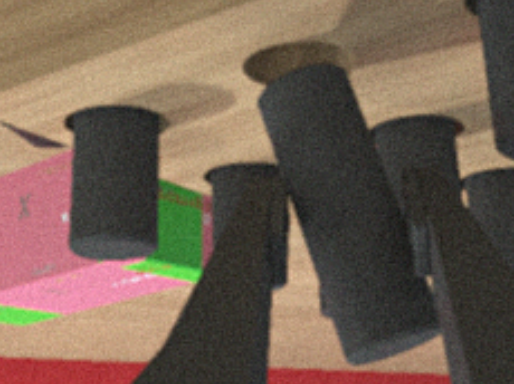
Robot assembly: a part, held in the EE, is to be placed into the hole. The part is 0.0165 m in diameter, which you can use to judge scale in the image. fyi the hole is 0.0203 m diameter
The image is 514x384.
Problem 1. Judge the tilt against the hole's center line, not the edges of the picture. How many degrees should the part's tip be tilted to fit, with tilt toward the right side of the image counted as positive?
16°
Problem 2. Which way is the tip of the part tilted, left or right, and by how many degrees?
Left, 16 degrees
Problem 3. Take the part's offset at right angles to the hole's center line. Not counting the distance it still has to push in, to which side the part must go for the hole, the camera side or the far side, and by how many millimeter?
To the far side, 1.4 mm.
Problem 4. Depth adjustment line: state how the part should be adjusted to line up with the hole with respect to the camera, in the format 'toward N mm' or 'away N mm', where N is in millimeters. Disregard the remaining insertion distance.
away 1.4 mm
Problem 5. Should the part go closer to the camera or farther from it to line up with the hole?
Farther
